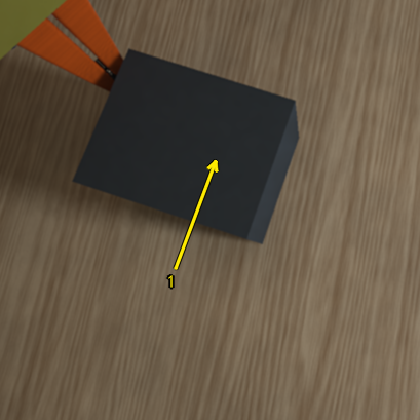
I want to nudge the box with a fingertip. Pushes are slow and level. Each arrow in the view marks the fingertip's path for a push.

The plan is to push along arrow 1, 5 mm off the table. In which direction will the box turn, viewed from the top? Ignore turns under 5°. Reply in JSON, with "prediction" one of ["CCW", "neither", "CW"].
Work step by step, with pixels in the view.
The push goes from (175, 268) to (215, 161).
In the view, it goes mostly up.
The center of mass is at (202, 156). Projected to the push's height, it's at (213, 167).
The push's line passes through the center of mass.
Pushing up, through the center of mass, slides it with almost no turn.
Answer: {"prediction": "neither"}
